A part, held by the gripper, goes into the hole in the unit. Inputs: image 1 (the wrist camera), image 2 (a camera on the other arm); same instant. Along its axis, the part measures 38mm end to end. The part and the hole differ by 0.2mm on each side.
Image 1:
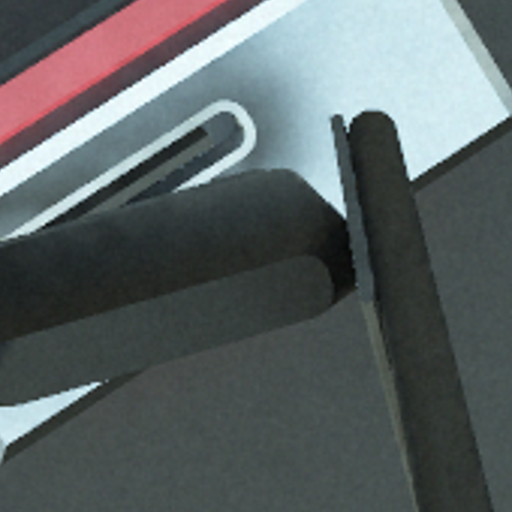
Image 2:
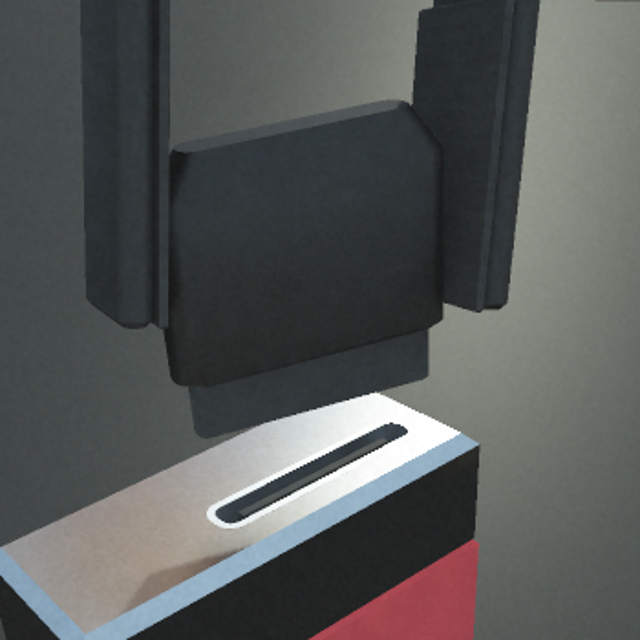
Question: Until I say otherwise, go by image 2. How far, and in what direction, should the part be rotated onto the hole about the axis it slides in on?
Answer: 17.3 degrees counterclockwise
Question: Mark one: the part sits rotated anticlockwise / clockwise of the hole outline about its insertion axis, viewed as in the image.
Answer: clockwise
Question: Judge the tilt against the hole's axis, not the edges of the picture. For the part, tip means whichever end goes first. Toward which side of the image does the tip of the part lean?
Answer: Right
